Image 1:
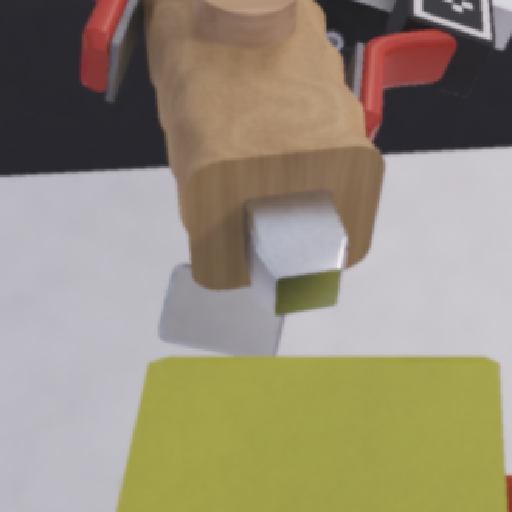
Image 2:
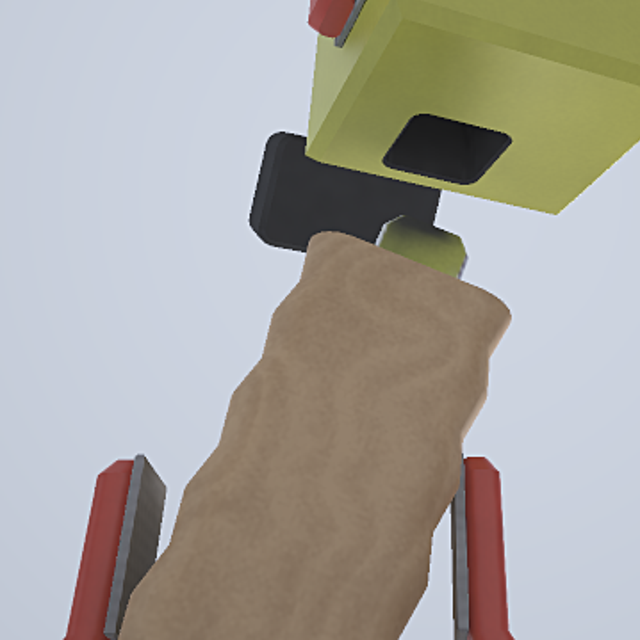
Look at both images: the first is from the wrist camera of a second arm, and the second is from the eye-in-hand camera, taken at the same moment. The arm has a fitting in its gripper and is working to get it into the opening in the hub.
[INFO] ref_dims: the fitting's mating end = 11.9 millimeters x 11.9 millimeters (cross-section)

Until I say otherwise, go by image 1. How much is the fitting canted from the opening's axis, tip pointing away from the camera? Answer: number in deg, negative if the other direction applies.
-4
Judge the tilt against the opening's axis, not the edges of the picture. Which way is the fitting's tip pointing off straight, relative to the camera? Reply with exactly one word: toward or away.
toward
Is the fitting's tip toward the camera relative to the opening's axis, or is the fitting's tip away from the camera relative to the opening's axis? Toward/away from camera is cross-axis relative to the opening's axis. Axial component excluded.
toward
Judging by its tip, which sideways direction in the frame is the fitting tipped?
Right
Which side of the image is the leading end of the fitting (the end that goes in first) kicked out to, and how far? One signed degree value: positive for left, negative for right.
-18°
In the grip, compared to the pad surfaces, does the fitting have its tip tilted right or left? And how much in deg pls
19° right
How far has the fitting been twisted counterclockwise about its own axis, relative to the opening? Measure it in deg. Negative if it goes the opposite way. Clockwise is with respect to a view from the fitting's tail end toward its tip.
11
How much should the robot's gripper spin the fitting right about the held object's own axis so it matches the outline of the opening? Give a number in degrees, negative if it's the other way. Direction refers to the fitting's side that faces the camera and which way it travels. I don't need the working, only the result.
-11
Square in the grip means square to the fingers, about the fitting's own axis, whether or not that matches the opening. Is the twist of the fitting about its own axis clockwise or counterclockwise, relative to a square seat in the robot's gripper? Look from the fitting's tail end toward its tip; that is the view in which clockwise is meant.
clockwise
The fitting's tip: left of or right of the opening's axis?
left
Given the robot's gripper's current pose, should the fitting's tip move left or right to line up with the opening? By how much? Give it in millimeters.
1.0 mm right
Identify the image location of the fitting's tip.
(307, 292)
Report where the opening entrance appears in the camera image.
(306, 390)
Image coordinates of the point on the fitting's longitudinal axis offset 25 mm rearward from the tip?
(266, 157)
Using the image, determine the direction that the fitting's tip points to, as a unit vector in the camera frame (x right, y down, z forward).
[0.32, 0.78, -0.54]
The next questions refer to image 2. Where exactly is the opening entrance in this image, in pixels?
(445, 151)
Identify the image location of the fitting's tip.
(426, 241)
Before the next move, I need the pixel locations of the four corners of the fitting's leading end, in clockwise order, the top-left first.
(403, 213), (462, 237), (448, 268), (392, 245)
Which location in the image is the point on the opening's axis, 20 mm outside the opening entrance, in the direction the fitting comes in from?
(443, 285)
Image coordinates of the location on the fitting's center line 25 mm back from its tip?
(361, 401)
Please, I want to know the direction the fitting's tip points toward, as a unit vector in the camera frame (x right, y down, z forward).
[0.31, -0.74, 0.60]
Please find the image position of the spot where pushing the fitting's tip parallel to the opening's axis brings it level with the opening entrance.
(428, 175)
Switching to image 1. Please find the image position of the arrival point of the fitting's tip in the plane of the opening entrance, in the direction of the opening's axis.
(300, 366)
